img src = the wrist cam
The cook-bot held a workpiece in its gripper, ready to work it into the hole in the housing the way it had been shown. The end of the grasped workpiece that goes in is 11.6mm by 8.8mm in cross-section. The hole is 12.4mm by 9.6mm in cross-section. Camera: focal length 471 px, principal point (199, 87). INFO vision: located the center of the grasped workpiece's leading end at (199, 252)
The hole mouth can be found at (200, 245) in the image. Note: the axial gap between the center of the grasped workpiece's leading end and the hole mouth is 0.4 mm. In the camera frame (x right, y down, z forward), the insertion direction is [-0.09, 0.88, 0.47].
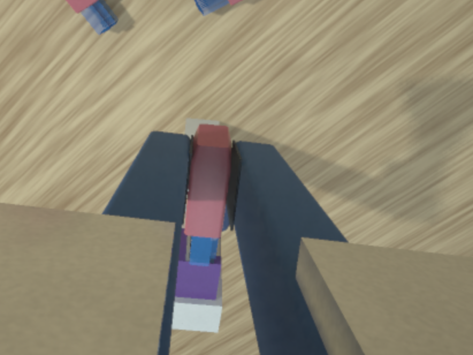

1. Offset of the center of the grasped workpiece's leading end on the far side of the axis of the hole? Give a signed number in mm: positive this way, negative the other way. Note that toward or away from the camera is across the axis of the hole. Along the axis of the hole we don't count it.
-3.4

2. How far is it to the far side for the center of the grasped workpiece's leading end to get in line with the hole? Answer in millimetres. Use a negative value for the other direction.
+3.4

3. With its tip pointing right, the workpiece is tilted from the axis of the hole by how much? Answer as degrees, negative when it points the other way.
0

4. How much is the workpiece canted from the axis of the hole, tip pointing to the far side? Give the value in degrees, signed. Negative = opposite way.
+2

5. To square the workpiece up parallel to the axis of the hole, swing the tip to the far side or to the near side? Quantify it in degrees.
2 deg to the near side
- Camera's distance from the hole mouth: 17.6 cm
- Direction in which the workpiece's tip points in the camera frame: [-0.08, 0.86, 0.51]
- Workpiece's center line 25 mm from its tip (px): (206, 198)
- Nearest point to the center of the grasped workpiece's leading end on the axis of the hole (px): (200, 244)
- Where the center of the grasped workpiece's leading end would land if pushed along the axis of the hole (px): (199, 253)
